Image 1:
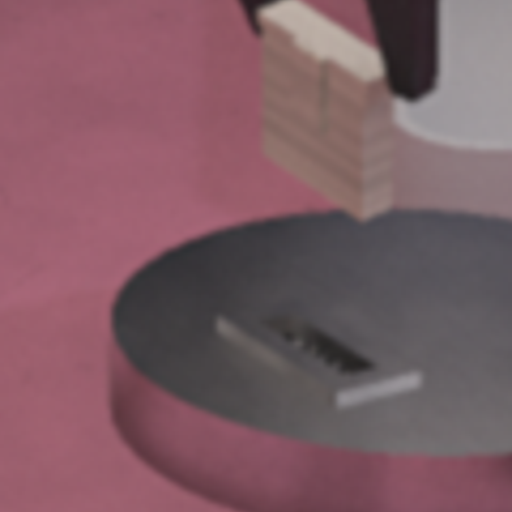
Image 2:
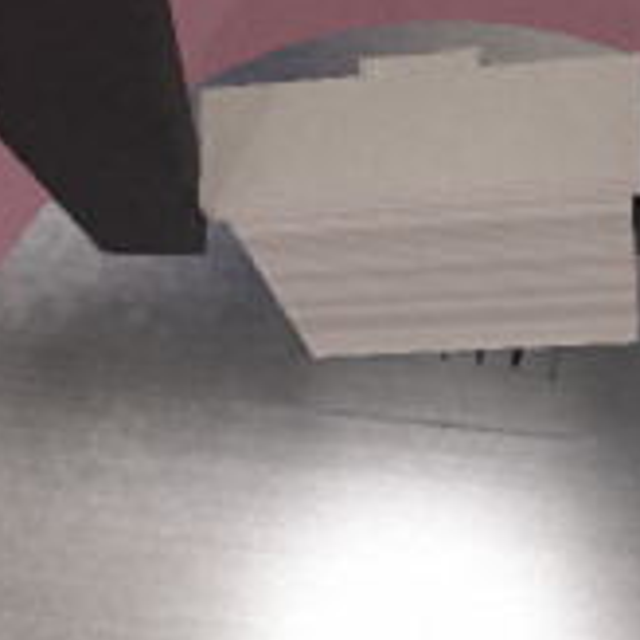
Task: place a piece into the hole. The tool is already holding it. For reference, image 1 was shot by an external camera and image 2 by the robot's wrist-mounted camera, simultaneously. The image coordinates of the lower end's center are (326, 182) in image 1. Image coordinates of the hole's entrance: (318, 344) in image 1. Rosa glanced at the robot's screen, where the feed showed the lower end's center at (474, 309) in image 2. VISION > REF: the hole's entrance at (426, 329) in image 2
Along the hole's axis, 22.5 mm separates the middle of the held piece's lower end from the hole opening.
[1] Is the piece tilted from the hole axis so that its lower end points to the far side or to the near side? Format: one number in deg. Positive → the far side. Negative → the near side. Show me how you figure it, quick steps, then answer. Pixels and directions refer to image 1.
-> If it were straight, the piece would be seen about 68° from end-on
It's seen about 56° from end-on
Its rear end leans 68 - 56 = 12° to the near side, so its lower end points to the far side
=> 12
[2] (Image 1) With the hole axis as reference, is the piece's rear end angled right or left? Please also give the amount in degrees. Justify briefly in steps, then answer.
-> Lower end at (326, 182)
20 mm back along its center line: (328, 60)
If it were straight, that would be at (332, 46)
The difference has a component of 2.9 px left
At about 7.43 px/mm, that's 2.9 / 7.43 = 0.4 mm
Its rear end leans asin(0.4 / 20) = 1° that way, so its lower end points right
=> Left, 1°
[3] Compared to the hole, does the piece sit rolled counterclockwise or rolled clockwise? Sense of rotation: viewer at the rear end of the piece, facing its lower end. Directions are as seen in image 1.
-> Counterclockwise
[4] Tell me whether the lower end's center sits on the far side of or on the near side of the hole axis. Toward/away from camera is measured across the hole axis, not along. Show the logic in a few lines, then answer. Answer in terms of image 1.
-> Lower end at (326, 182), hole at (318, 344)
Gap along the axis ≈ 22.5 mm
Pushed straight in, it lands at (321, 330)
Its miss has a component of 13.7 px to the far side
Scale that way ≈ 2.91 px/mm
Offset = 13.7 / 2.91 = 4.7 mm
=> Far side
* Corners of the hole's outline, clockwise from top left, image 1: (258, 321), (292, 313), (379, 367), (345, 375)
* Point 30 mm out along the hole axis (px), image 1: (326, 144)
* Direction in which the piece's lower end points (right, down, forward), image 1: [-0.10, 0.80, 0.60]
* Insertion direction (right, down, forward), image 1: [-0.10, 0.91, 0.41]
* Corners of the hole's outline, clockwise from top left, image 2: (297, 278), (564, 306), (555, 381), (289, 353)
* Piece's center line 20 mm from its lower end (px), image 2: (427, 162)
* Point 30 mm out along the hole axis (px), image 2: (422, 223)
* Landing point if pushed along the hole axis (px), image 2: (468, 373)
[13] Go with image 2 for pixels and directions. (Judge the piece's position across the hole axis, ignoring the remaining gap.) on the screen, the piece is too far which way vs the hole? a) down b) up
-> a
